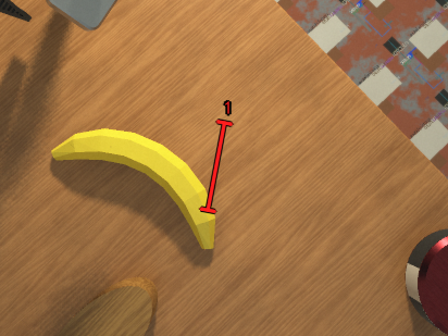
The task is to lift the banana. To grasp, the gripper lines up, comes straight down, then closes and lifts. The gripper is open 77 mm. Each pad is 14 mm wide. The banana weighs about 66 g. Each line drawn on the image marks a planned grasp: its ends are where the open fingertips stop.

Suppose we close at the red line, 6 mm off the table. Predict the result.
A finger hits the banana on the way in.
